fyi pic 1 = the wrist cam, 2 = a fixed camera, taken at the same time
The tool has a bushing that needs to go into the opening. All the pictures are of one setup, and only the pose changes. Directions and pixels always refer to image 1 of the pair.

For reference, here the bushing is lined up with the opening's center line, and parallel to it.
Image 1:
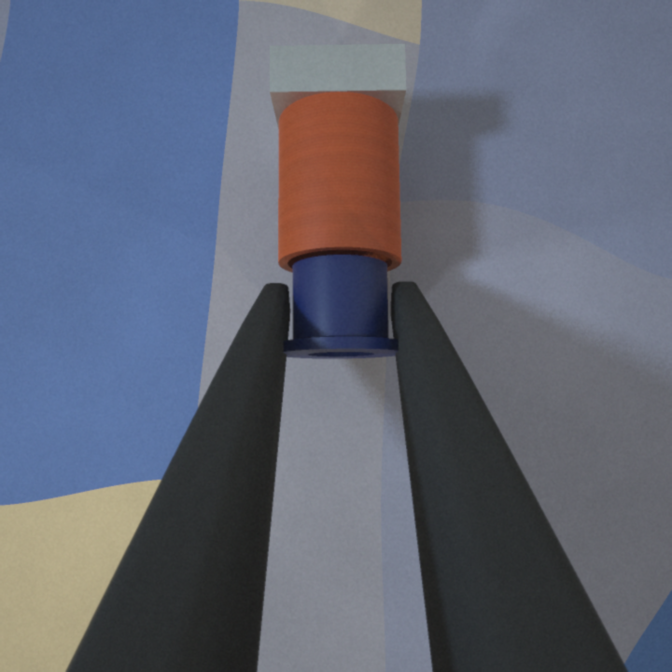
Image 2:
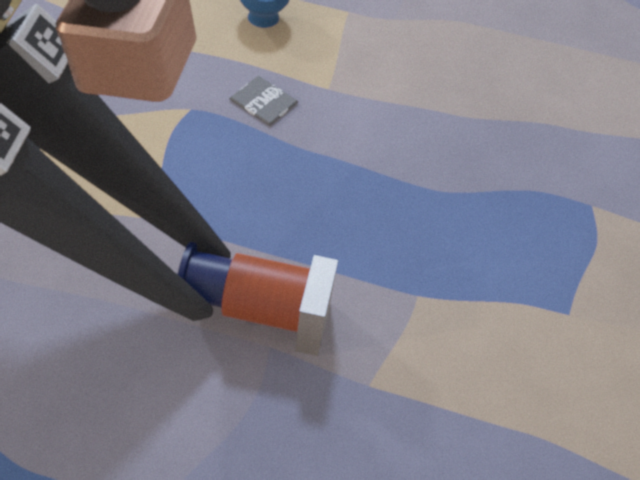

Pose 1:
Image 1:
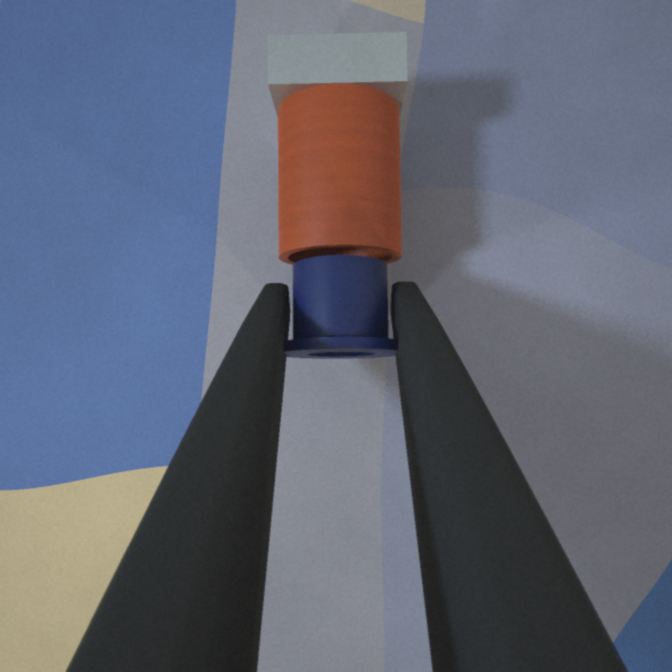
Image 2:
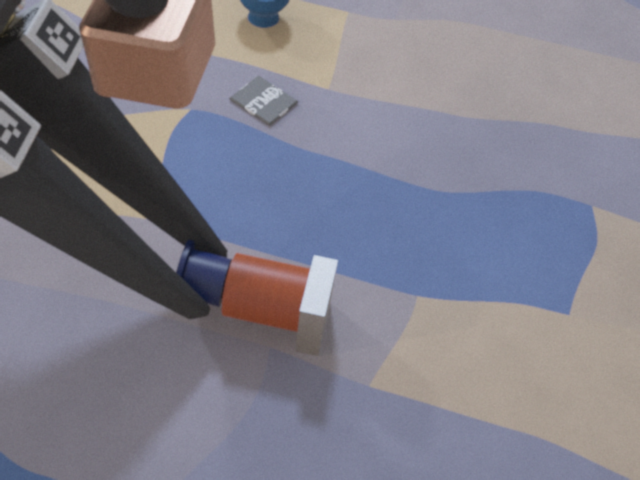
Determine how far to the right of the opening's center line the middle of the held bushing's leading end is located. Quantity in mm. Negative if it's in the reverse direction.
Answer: -0.1
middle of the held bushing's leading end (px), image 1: [339, 267]
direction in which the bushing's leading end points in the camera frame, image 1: [-0.01, -0.99, 0.11]

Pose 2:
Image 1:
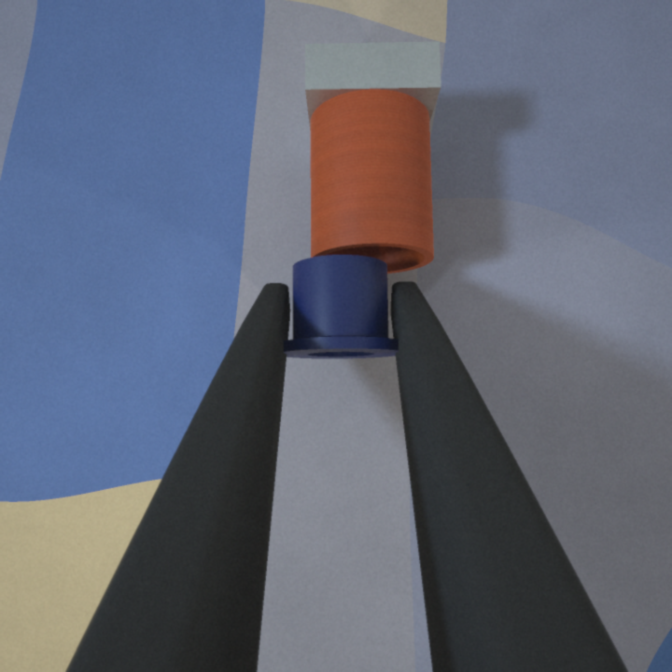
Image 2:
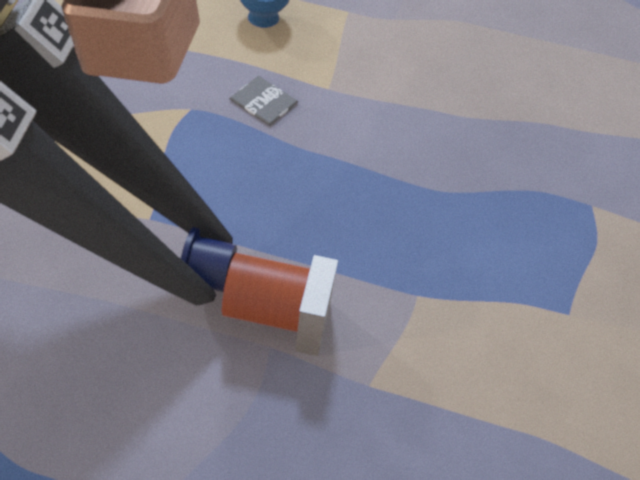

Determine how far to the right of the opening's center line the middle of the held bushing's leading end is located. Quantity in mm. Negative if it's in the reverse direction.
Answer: -6.1
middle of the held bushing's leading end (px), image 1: [339, 267]
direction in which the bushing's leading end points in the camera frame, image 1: [-0.01, -0.99, 0.11]

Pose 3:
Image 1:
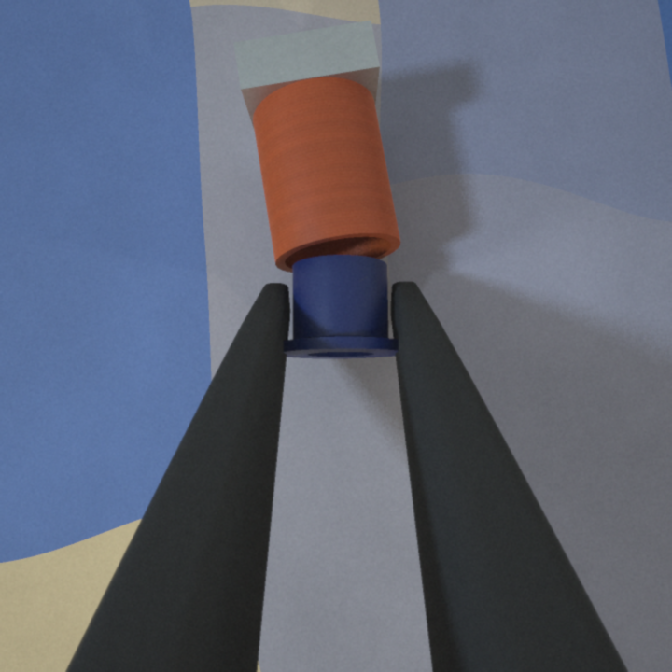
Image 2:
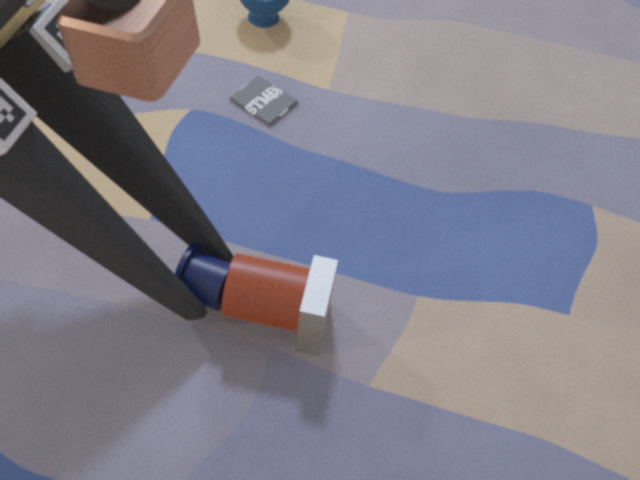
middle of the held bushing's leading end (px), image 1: [339, 267]
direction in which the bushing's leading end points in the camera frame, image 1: [-0.01, -0.99, 0.11]

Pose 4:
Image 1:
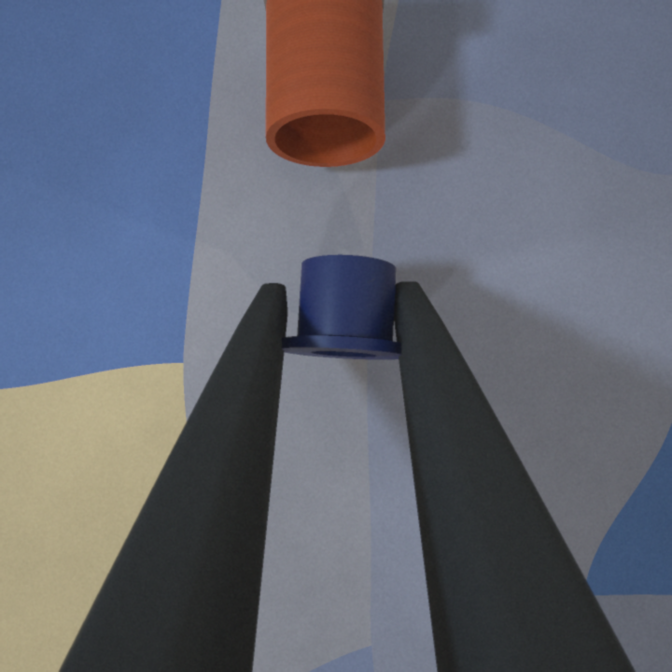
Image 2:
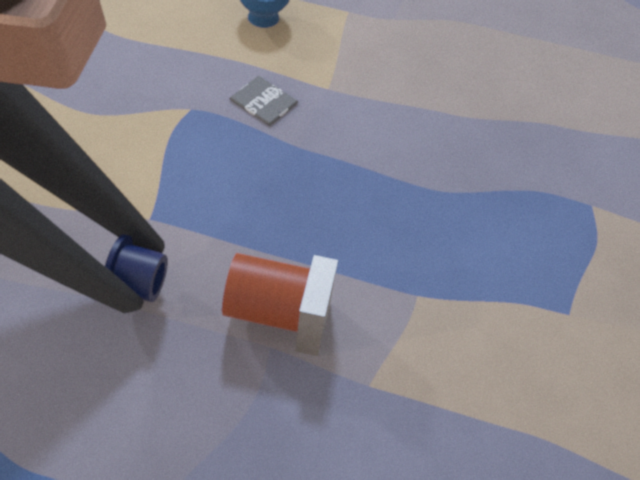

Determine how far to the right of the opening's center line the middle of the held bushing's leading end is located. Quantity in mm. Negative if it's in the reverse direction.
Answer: +4.2
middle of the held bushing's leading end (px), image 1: [348, 267]
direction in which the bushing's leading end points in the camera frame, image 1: [0.06, -0.99, 0.11]
